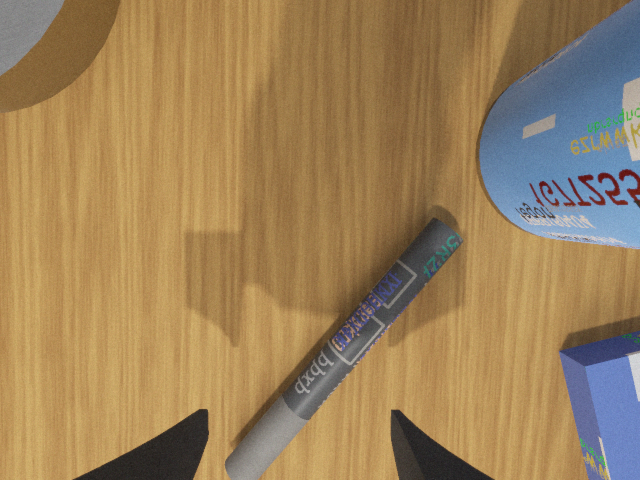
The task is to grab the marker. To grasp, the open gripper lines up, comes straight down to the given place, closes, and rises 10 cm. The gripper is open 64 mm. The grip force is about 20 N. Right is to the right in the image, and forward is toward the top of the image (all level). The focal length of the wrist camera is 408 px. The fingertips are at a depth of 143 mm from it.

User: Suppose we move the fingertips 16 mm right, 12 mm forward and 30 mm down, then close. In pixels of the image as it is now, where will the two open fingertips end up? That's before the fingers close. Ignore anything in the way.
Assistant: [266, 359] and [418, 359]

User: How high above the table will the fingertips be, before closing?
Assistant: 13 mm

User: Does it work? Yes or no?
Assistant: No

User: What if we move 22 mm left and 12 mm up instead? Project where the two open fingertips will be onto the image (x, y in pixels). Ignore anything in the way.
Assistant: [130, 441] and [327, 442]
